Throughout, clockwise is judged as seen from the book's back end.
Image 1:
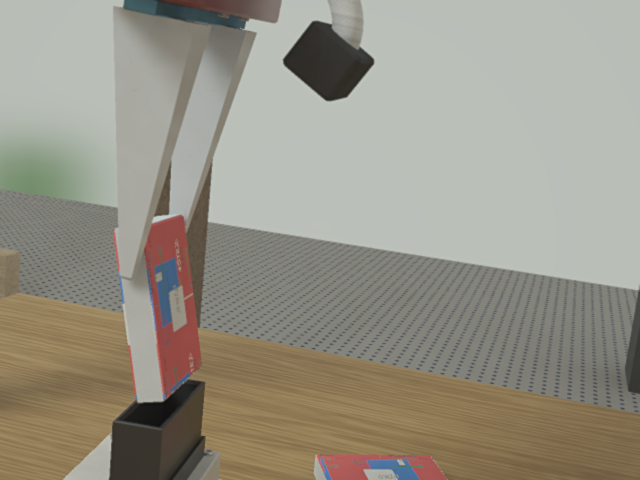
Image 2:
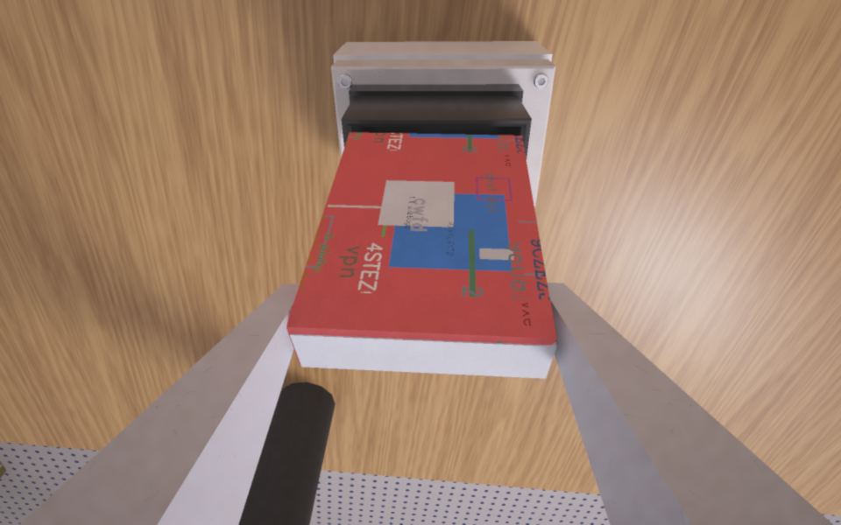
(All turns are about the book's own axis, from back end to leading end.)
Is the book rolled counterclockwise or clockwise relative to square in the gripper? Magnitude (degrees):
Counterclockwise, 0.6°
